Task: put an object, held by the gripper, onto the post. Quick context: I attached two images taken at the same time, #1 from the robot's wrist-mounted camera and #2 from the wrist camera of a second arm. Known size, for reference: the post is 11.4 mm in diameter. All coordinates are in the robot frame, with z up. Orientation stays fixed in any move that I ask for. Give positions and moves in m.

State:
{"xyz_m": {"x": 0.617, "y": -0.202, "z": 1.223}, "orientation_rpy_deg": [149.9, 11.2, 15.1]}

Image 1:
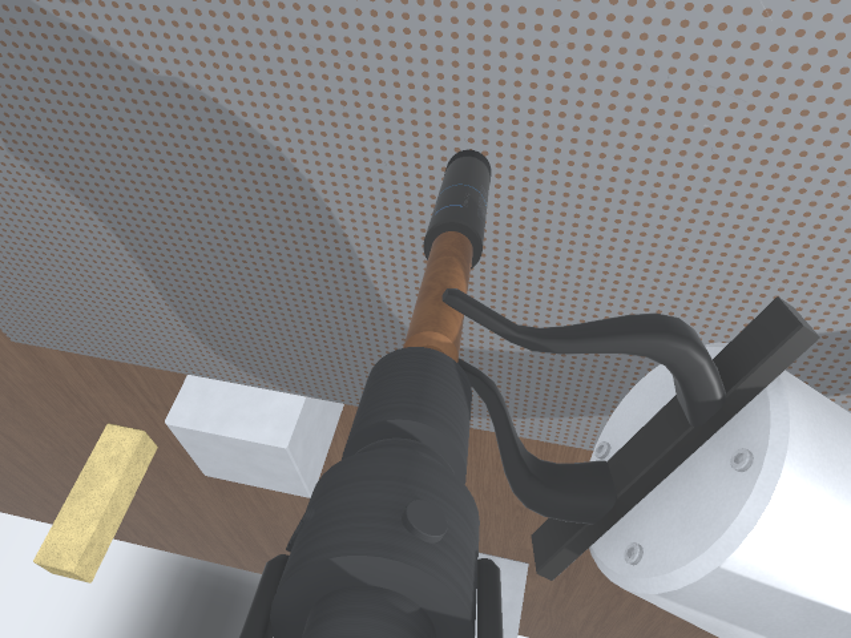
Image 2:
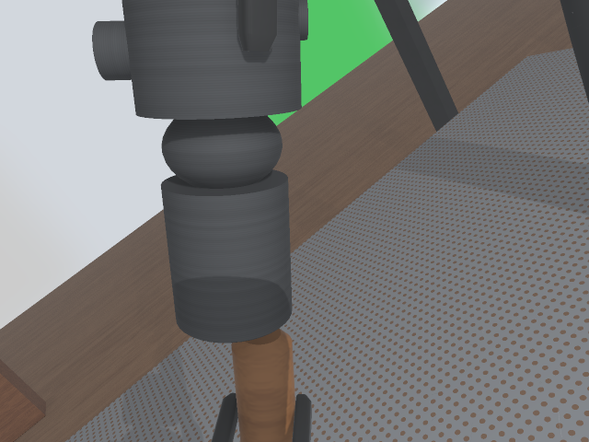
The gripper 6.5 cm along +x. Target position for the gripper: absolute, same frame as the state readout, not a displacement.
{"x": 0.682, "y": -0.202, "z": 1.223}
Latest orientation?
[149.9, 11.2, 15.1]
